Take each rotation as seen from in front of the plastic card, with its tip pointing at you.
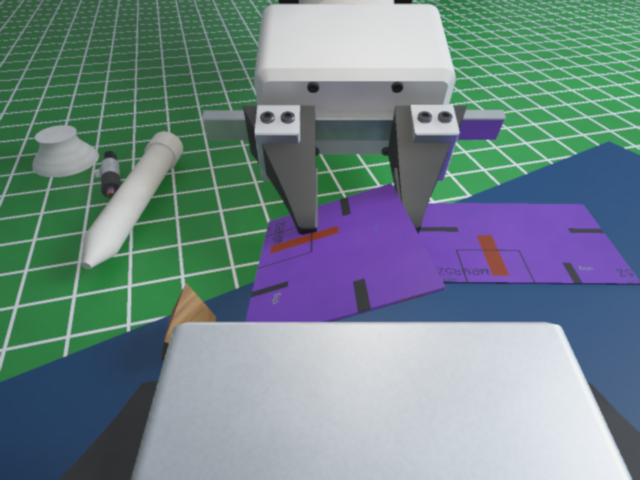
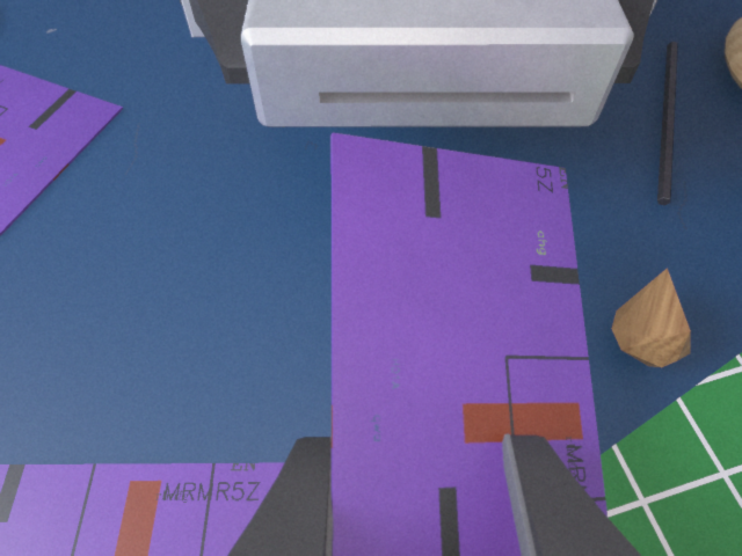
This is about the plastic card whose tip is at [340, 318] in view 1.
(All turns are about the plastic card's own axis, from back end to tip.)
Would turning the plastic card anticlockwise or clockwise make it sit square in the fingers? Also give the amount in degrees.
18 degrees clockwise
